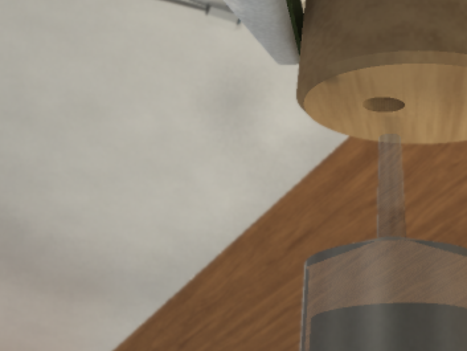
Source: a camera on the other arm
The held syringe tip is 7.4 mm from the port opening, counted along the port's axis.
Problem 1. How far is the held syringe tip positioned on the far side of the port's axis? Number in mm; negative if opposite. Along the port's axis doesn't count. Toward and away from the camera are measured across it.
-6.1
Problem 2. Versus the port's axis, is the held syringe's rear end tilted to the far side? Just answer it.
No
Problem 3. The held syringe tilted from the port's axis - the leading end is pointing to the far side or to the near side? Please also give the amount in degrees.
6° to the far side
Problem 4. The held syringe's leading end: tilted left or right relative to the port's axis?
Left
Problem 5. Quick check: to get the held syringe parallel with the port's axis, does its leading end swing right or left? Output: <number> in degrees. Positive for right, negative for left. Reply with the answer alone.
+2
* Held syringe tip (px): (389, 137)
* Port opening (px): (383, 104)
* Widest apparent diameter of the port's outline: 43 px
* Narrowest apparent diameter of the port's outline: 15 px
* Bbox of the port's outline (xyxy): [362, 97, 404, 112]
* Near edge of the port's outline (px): (383, 97)
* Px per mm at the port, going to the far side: 2.2
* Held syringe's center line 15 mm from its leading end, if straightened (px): (387, 243)
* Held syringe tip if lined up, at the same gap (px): (382, 149)
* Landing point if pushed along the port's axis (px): (391, 91)
